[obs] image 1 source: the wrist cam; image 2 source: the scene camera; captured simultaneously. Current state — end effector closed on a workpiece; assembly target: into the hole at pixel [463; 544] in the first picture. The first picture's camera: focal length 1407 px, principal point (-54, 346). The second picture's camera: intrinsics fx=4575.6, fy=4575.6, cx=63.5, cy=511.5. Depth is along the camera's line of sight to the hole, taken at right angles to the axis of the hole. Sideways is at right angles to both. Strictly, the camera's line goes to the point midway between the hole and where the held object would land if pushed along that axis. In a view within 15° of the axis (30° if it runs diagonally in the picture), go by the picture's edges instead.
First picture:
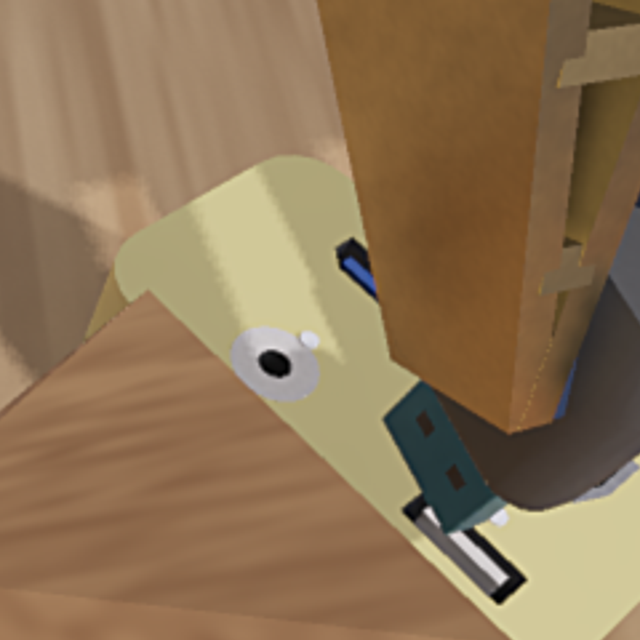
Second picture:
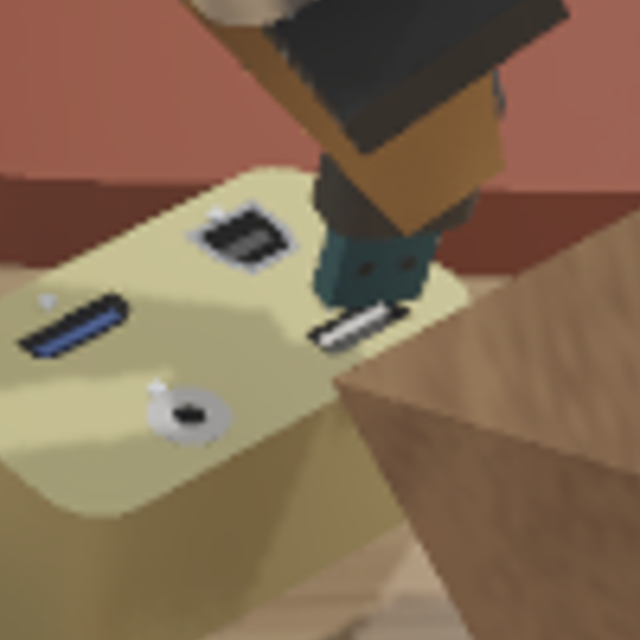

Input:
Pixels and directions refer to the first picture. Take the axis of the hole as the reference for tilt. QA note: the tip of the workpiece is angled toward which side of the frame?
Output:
Left
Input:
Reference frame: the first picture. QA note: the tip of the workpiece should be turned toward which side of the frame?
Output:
Right
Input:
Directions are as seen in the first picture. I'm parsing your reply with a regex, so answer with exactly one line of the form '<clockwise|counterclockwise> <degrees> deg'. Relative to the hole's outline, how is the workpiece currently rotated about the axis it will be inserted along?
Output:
clockwise 17.2 deg
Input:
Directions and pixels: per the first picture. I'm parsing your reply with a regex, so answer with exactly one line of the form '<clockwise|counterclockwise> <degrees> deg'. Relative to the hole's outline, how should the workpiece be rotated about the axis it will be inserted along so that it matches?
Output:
counterclockwise 17.2 deg
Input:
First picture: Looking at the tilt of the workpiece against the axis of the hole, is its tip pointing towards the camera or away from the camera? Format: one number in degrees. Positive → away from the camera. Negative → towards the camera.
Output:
5.5
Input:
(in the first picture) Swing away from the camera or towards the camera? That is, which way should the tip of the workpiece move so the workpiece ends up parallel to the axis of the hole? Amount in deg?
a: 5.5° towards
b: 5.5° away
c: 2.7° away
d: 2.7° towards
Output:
a
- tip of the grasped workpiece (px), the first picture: (431, 470)
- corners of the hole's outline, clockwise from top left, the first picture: (398, 510), (430, 484), (530, 579), (498, 607)
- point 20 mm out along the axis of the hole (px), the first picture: (567, 432)
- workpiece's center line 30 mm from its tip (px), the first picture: (623, 302)
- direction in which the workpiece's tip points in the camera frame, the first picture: [-0.16, 0.48, 0.87]
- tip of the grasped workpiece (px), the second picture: (365, 293)
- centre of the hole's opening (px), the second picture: (359, 323)
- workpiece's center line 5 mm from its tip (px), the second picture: (375, 258)
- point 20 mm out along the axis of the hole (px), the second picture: (374, 184)
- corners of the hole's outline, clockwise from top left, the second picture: (302, 334), (384, 290), (415, 313), (333, 358)
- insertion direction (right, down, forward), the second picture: [-0.04, 0.73, 0.68]
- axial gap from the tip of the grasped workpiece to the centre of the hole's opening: 11.2 mm
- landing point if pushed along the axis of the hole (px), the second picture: (356, 370)
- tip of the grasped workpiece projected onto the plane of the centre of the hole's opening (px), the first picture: (382, 530)
